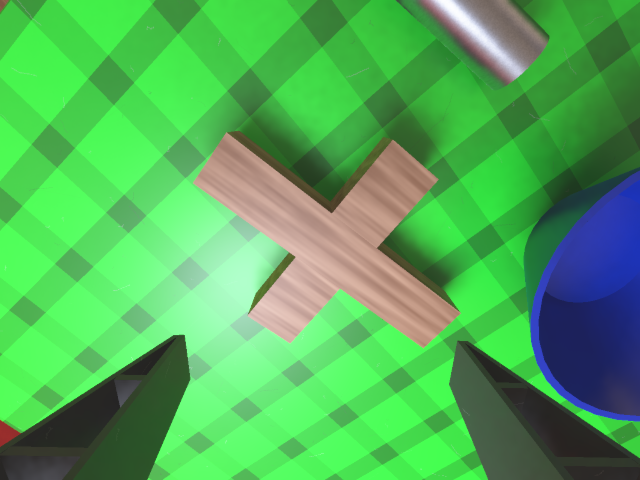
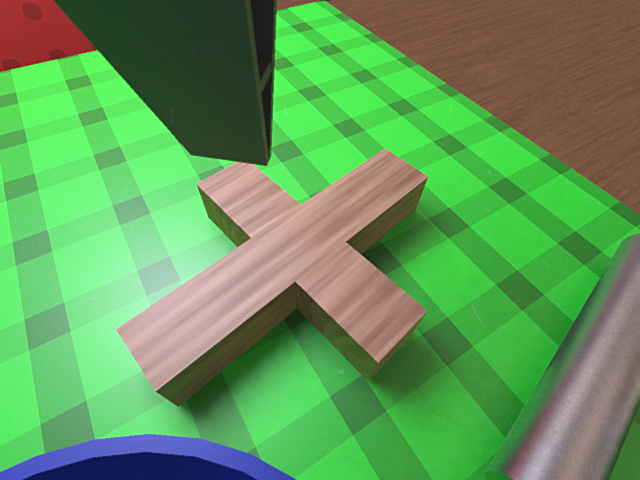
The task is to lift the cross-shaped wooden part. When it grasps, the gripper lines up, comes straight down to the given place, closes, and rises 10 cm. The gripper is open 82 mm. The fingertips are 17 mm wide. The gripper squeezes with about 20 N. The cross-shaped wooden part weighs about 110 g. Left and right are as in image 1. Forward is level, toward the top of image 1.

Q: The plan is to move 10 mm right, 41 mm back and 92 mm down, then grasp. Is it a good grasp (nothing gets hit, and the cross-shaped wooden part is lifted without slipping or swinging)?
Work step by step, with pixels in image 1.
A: Open fingertips: (269, 313) and (404, 316)
Their height above the table: 9 mm
Way in: a finger hits the cross-shaped wooden part at (419, 318).
Answer: No

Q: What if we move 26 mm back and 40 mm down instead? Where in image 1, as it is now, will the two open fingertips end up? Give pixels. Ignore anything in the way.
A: (228, 346) and (412, 350)

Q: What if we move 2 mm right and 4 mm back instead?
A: (196, 367) and (459, 372)

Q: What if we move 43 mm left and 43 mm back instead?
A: (82, 457) and (316, 462)

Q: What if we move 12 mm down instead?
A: (200, 334) and (440, 339)

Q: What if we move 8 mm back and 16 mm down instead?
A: (207, 346) and (433, 350)

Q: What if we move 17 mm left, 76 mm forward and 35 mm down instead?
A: (146, 97) and (394, 104)
